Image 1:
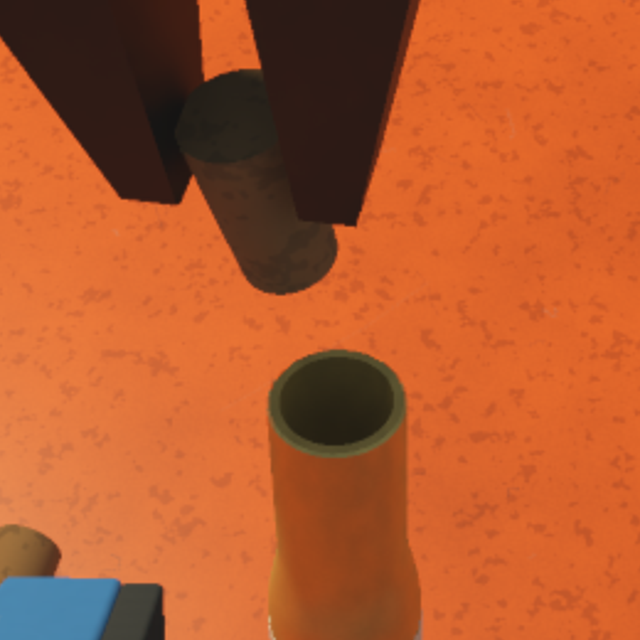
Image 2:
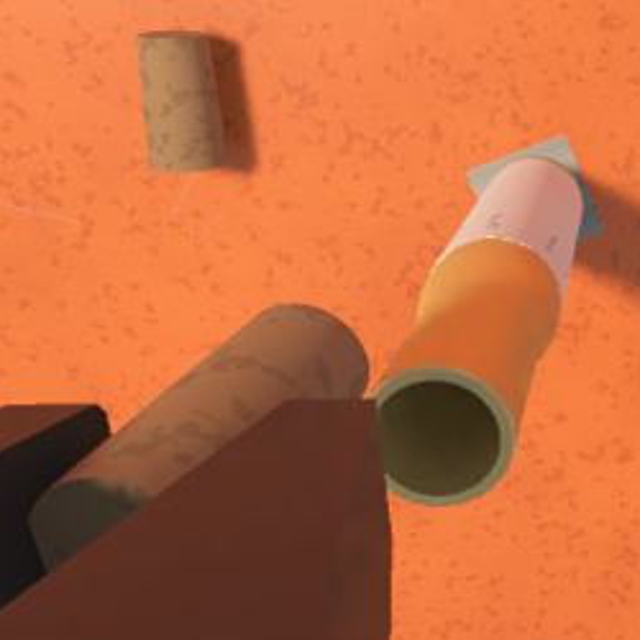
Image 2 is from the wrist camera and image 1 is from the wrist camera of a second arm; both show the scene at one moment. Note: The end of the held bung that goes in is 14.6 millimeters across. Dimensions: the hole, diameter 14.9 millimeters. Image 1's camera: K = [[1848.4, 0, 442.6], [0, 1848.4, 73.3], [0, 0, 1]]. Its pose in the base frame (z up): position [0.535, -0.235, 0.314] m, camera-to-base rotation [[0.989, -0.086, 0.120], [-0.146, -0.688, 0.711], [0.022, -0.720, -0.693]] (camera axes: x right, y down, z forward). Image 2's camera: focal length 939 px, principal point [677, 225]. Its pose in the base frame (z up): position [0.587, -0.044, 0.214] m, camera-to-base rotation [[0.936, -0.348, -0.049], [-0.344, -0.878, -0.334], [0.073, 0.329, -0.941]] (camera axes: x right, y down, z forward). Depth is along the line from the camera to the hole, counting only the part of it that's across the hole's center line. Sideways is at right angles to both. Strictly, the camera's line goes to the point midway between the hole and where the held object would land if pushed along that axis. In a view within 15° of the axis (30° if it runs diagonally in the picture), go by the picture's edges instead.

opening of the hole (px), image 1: [336, 400]
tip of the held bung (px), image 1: [289, 254]
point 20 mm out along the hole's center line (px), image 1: [332, 292]
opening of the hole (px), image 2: [436, 439]
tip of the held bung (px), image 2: [306, 360]
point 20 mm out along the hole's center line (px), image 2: [394, 540]
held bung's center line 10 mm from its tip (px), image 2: [255, 418]
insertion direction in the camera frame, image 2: [-0.05, -0.26, 0.96]
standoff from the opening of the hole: 10.2 mm
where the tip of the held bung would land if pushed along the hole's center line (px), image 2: [337, 323]
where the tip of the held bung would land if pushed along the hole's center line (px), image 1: [292, 307]

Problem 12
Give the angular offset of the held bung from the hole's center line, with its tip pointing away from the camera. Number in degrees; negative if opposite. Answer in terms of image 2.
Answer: -12

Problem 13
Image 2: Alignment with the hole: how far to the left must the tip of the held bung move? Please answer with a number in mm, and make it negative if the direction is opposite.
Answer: -16.1

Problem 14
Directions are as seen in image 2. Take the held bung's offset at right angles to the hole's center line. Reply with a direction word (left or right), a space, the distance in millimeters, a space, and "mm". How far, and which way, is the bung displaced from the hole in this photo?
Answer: left 16.1 mm

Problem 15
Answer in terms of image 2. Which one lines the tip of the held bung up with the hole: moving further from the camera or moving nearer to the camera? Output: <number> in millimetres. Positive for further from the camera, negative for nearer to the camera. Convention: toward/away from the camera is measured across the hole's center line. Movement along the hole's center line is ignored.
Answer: +7.0
